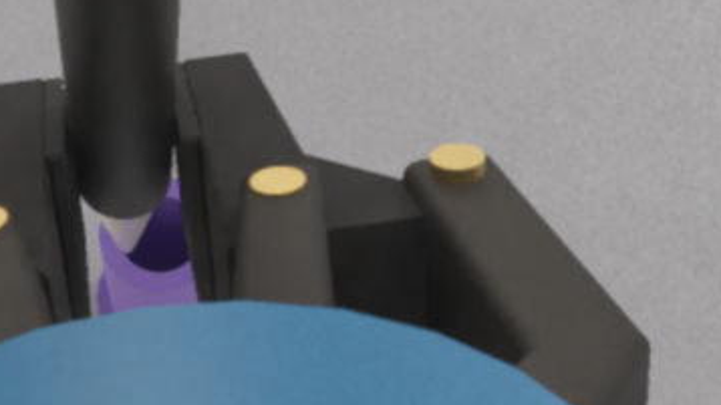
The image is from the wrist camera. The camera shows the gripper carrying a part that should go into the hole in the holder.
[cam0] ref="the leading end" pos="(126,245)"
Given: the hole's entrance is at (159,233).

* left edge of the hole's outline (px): (118,239)
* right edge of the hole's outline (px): (200,228)
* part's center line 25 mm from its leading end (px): (123,169)
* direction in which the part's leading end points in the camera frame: [-0.02, 0.39, 0.92]
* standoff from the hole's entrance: 4 mm
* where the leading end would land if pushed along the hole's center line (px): (128,255)
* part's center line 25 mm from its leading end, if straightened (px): (113,162)
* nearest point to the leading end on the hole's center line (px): (158,223)
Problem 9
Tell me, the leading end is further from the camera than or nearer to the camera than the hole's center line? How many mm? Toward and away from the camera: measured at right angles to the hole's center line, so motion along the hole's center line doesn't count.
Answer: 2 mm nearer
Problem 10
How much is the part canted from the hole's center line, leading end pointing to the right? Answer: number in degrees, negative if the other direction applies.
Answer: -2
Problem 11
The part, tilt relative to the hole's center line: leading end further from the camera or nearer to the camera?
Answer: further
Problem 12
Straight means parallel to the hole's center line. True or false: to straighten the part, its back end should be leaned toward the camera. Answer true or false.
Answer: false
